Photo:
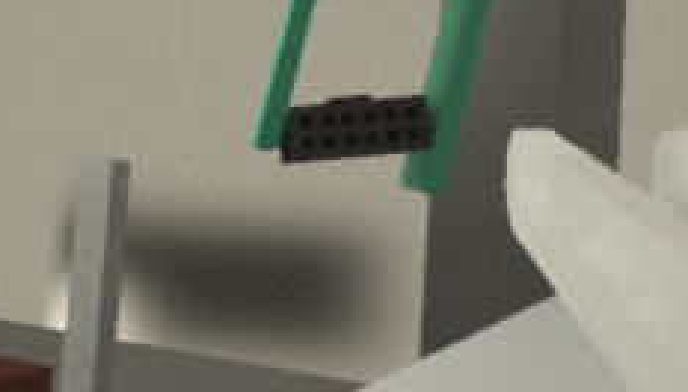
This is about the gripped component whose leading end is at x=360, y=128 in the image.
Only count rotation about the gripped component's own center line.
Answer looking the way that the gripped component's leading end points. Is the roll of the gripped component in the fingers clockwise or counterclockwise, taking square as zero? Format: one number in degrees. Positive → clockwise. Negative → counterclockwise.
+20.0
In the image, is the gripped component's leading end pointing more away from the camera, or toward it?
toward
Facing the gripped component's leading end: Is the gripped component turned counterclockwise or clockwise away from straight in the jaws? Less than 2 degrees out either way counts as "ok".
counterclockwise
